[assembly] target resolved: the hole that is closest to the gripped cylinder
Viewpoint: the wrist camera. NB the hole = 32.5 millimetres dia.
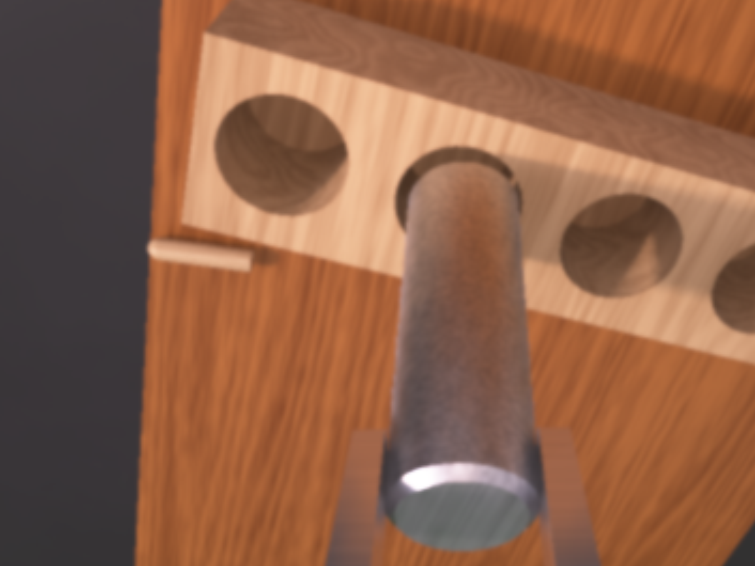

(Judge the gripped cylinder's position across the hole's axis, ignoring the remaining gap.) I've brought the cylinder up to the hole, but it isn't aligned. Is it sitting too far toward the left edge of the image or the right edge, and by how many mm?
The right edge, 1 mm
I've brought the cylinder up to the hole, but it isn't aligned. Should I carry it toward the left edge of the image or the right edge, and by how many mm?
The left edge, 1 mm
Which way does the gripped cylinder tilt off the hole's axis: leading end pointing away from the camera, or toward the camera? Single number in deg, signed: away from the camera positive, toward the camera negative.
-9
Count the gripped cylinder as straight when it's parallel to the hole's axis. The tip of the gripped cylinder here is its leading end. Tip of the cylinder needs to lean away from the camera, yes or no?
Yes
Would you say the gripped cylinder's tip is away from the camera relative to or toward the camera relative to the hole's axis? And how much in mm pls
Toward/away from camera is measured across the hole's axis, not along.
Toward, 2 mm
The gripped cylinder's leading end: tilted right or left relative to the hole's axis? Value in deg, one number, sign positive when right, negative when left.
1
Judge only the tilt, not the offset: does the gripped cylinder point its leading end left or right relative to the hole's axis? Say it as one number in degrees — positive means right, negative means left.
1
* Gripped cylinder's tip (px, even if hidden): [463, 202]
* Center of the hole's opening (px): [458, 204]
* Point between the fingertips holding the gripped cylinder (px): [461, 449]
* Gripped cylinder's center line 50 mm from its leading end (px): [462, 352]
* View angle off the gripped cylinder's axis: 38 deg
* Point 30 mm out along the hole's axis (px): [459, 269]
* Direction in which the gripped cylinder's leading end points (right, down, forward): [0.00, -0.71, 0.71]
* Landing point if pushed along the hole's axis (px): [463, 198]
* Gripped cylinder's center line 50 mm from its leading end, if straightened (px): [465, 322]
